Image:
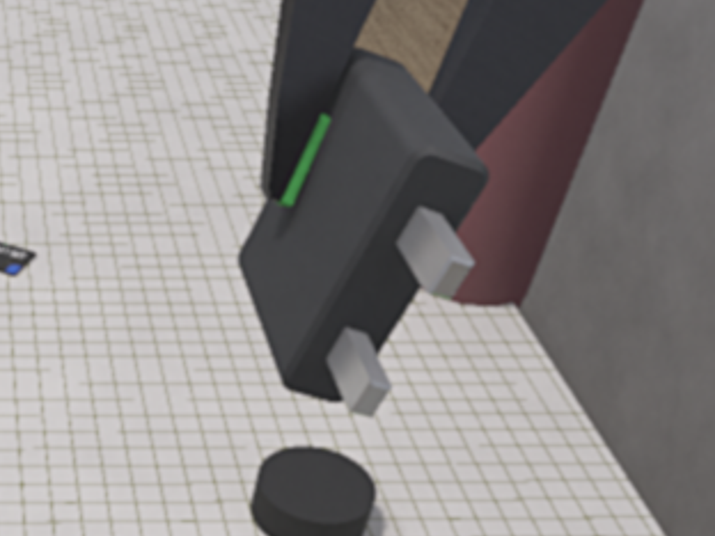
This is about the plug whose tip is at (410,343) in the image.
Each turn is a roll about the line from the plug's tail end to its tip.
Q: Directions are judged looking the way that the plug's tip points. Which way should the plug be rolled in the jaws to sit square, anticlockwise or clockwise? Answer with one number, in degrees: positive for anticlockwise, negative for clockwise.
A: 6
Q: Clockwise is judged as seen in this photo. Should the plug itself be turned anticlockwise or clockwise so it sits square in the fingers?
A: clockwise
